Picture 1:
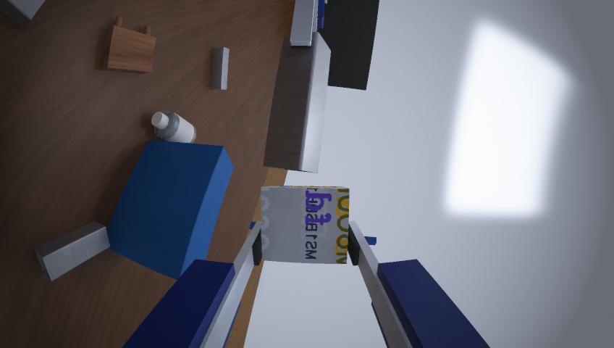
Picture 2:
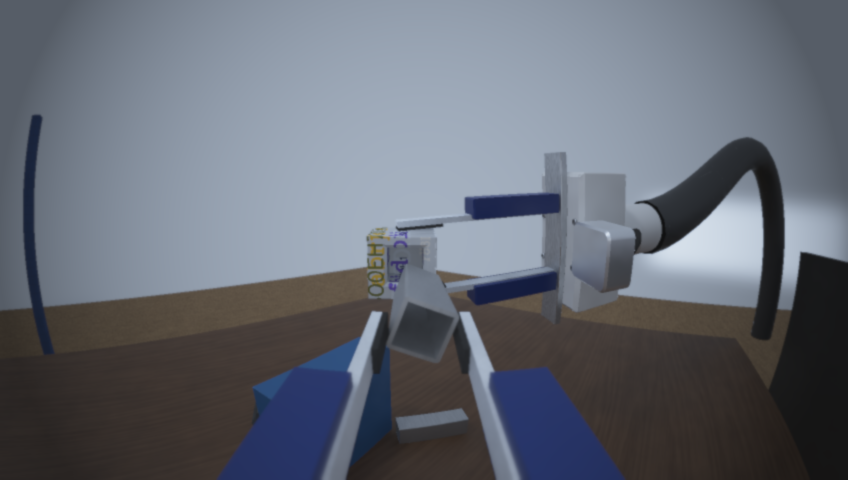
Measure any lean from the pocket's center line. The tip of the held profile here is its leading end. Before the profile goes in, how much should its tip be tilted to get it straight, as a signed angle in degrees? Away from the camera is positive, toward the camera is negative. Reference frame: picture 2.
-6°

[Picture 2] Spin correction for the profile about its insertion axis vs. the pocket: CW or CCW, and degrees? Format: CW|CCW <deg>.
CCW 21

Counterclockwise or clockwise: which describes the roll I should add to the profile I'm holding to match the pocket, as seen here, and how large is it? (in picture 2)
Counterclockwise, 21°.

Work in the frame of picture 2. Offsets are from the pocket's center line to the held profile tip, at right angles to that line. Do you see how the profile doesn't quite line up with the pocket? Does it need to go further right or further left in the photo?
It needs to go further left.

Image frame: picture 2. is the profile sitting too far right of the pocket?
yes

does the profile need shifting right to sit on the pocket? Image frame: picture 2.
no

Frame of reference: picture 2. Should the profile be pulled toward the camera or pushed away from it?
pulled

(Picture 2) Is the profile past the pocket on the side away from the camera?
Yes

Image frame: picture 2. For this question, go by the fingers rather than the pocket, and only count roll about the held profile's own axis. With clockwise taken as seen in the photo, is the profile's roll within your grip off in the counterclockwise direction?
No

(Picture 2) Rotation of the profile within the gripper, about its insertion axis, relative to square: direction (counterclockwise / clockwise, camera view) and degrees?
clockwise, 21°

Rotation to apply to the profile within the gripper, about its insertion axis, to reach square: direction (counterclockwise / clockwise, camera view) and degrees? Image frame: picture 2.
counterclockwise, 21°
